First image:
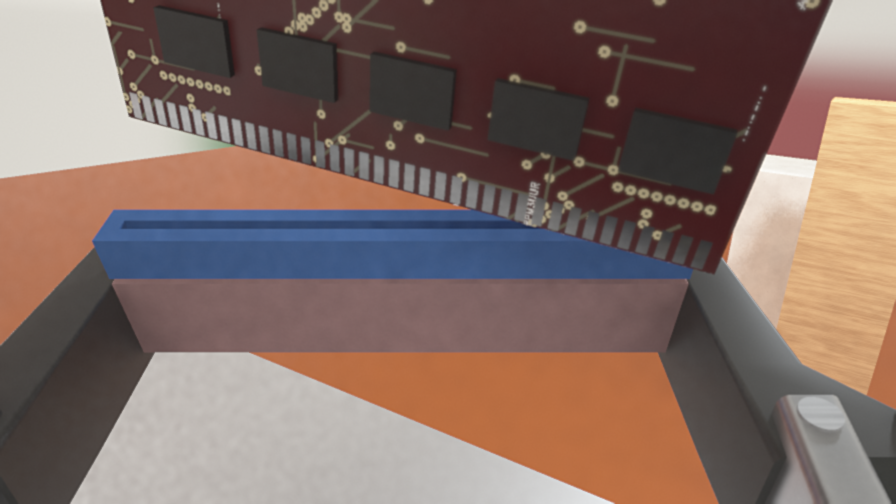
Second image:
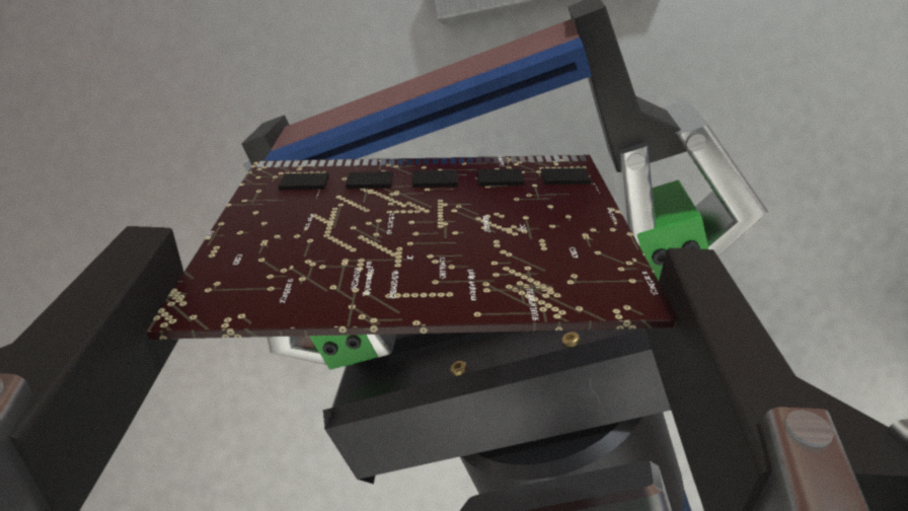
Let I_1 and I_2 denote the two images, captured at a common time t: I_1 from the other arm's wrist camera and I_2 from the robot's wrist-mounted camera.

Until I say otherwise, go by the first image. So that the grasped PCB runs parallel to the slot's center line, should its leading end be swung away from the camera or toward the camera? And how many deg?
Away, 2 deg

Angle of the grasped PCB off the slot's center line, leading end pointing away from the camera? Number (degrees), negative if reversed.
-2

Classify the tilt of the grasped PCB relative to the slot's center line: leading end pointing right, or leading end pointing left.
Left

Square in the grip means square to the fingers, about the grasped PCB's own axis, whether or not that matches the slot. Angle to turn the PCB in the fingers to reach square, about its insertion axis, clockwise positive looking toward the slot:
+2°

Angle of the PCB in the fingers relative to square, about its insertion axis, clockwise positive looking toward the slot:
-2°

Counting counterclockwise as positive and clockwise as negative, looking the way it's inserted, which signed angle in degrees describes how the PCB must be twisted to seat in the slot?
21°

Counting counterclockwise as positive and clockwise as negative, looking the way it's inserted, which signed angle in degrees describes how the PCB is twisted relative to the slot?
-21°

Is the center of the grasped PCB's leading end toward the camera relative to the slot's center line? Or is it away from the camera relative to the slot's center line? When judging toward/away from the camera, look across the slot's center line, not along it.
Toward

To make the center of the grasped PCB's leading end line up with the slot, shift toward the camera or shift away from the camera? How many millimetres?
Away, 5.3 mm

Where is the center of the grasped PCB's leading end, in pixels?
[389, 184]

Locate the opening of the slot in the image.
[398, 224]

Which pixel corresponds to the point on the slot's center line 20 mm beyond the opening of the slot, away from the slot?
[390, 93]

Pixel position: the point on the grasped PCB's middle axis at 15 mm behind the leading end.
[392, 66]

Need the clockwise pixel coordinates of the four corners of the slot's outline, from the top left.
[133, 220], [664, 220], [668, 229], [128, 229]

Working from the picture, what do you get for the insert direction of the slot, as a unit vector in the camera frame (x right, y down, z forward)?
[0.00, 0.77, 0.64]

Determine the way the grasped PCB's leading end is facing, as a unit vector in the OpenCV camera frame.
[-0.08, 0.79, 0.60]

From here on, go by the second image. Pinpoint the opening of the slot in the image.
[418, 122]

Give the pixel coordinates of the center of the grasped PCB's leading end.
[423, 160]

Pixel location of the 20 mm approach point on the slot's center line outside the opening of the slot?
[411, 159]

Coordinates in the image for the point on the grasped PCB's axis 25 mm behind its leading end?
[420, 209]

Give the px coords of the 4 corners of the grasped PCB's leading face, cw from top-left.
[262, 160], [582, 154], [581, 160], [263, 167]

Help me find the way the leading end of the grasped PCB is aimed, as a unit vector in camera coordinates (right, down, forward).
[-0.02, -0.51, 0.86]

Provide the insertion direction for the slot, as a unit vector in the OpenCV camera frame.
[0.03, -0.57, 0.82]

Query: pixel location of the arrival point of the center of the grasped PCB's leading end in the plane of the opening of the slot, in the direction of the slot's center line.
[426, 141]

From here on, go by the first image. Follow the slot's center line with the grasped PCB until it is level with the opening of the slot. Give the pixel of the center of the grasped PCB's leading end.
[394, 249]
